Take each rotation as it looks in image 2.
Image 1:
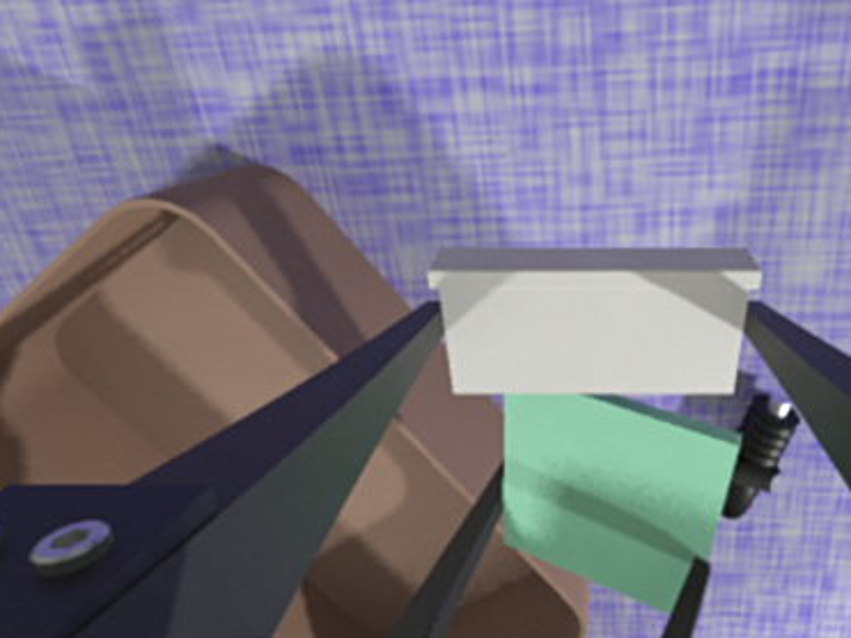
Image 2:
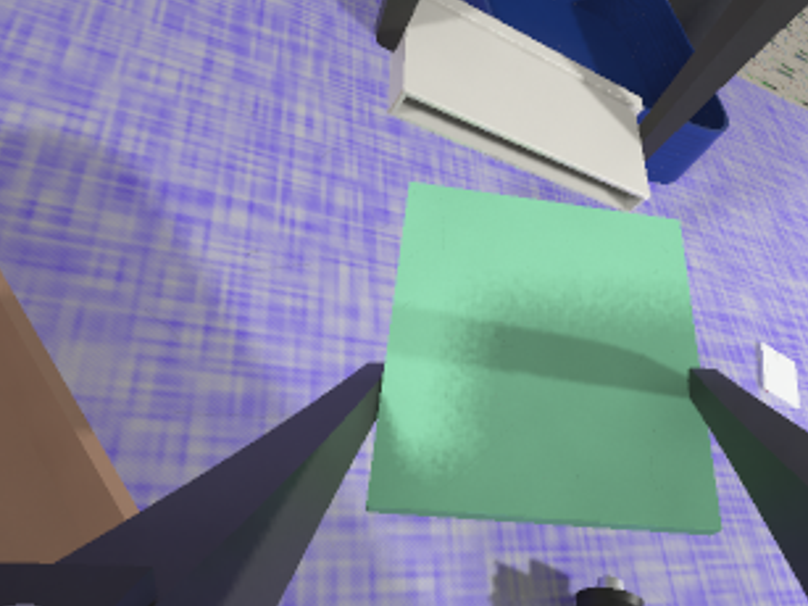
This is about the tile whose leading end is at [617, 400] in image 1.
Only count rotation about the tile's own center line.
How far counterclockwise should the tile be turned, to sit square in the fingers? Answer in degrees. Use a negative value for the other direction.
11
